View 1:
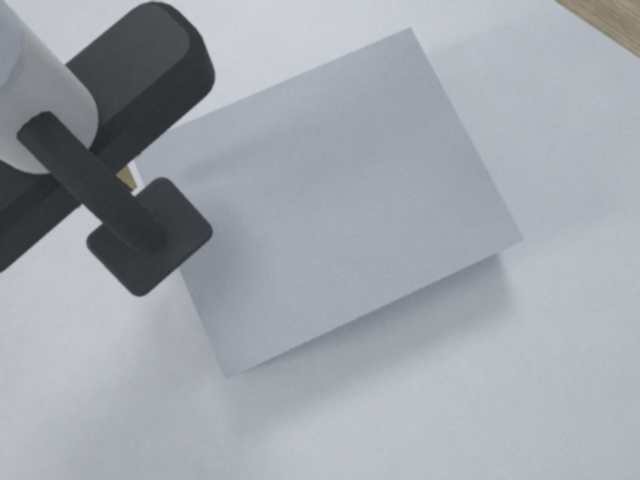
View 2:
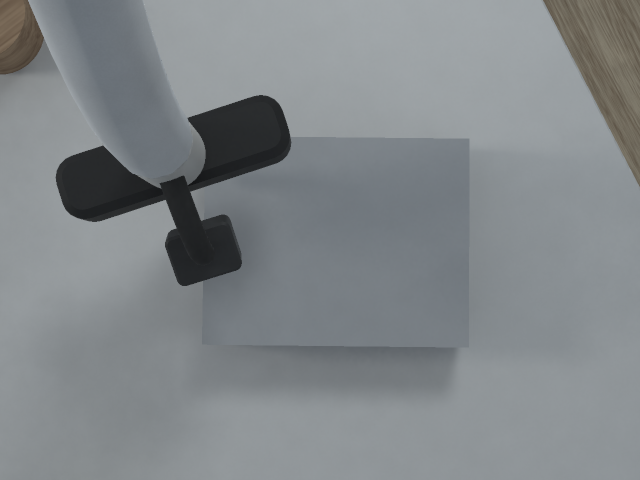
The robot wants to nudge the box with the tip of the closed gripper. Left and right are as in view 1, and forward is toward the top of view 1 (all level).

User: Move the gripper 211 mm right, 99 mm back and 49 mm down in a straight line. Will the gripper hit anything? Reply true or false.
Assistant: true
